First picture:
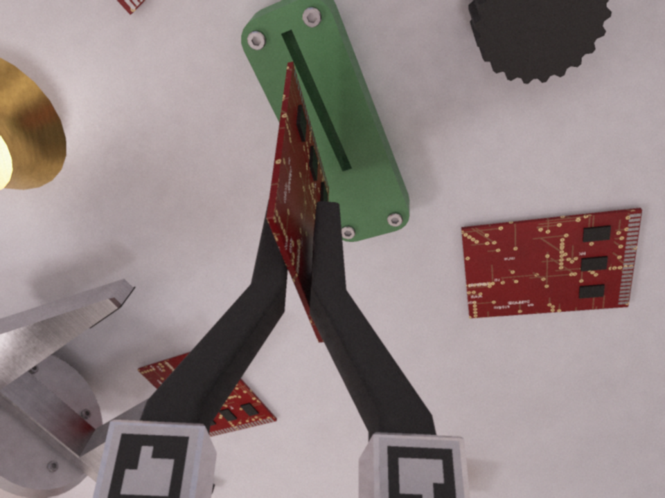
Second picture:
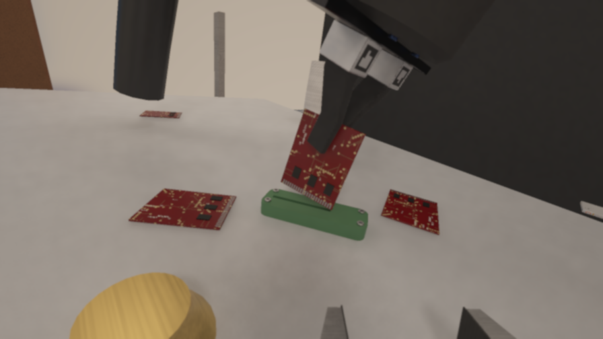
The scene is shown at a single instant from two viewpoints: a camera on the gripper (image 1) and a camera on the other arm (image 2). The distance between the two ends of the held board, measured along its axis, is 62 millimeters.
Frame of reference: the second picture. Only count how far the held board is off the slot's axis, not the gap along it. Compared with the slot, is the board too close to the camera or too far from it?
Too close
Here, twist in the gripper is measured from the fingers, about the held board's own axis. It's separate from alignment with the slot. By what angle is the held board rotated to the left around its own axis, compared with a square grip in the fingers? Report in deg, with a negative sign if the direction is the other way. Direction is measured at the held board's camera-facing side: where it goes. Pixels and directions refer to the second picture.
-17
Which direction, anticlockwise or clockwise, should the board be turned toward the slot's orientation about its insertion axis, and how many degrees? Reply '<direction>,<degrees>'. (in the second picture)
anticlockwise,11
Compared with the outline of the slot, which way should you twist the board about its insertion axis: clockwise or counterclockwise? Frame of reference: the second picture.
Twist it counterclockwise.
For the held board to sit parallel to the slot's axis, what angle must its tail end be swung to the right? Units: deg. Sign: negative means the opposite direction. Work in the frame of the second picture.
-11
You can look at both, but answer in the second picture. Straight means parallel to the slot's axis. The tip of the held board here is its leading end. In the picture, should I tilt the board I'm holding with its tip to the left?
No
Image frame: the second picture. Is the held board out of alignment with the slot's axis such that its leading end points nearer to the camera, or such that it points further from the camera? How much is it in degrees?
Further, 1 degree
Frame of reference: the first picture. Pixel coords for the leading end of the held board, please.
(310, 130)
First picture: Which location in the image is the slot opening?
(319, 105)
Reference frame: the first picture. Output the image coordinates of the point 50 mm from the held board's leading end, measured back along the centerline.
(301, 251)
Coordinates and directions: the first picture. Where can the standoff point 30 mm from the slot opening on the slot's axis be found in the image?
(305, 150)
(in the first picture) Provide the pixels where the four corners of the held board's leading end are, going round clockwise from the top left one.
(288, 63), (293, 62), (328, 185), (324, 186)
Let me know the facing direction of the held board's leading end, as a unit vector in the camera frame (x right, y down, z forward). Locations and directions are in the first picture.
[0.02, -0.74, 0.67]
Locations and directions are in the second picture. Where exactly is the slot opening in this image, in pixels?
(301, 203)
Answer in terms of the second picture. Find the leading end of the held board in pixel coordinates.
(305, 195)
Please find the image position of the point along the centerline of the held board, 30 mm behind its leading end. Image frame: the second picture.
(318, 161)
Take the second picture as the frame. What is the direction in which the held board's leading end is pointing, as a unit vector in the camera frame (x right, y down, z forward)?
[-0.31, 0.86, 0.40]
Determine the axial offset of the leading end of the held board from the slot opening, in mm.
9 mm
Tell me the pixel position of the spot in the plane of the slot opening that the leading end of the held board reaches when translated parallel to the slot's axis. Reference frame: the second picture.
(303, 205)
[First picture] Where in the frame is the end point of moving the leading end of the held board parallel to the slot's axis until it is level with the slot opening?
(314, 117)
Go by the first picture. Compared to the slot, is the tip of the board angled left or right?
Left.
